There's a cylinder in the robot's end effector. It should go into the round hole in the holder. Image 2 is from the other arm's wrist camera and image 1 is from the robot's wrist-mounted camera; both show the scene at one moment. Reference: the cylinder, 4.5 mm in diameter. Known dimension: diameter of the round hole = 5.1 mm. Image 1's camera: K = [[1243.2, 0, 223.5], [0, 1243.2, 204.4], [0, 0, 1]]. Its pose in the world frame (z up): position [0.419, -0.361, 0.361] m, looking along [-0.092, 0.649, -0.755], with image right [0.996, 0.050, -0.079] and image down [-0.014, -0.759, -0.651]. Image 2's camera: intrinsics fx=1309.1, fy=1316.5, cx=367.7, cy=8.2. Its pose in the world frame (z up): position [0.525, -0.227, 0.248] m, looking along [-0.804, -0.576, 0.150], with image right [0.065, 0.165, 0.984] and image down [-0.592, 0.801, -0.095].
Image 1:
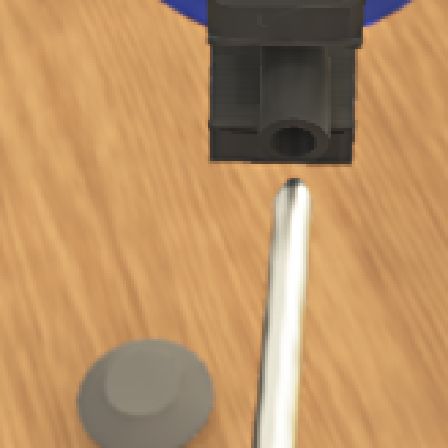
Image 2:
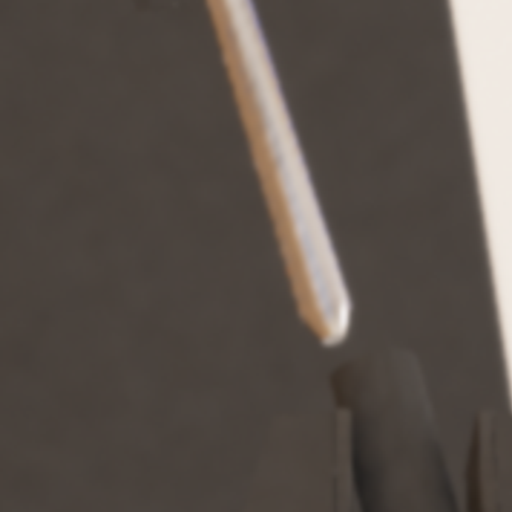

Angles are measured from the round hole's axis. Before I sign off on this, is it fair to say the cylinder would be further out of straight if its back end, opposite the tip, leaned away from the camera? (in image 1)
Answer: Yes

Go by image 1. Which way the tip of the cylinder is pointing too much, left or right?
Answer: It points too much to the right.

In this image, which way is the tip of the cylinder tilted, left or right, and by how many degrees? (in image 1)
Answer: Right, 3 degrees

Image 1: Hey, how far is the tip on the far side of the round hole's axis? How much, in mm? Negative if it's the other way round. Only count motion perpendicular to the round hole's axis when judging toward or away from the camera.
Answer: 3

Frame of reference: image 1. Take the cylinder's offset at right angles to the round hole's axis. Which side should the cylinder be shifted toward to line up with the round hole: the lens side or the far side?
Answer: the lens side

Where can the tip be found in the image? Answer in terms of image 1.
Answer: (295, 181)

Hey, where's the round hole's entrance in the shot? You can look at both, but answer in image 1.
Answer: (293, 142)

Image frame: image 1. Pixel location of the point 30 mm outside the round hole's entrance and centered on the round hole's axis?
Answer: (290, 388)

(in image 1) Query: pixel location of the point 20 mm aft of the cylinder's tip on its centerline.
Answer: (282, 346)

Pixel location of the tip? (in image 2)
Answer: (333, 338)

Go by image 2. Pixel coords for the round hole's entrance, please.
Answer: (373, 368)

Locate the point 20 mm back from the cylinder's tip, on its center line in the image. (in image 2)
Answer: (275, 153)

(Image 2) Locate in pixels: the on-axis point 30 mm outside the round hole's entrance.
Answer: (299, 84)

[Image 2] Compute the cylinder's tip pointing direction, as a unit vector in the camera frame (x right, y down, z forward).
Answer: [0.30, 0.75, -0.60]

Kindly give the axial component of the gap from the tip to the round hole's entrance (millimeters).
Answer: 3

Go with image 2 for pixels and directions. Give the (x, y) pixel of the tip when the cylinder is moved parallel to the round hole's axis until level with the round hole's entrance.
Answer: (342, 374)

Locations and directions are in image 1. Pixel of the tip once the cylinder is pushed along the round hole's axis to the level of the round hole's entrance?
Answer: (295, 158)
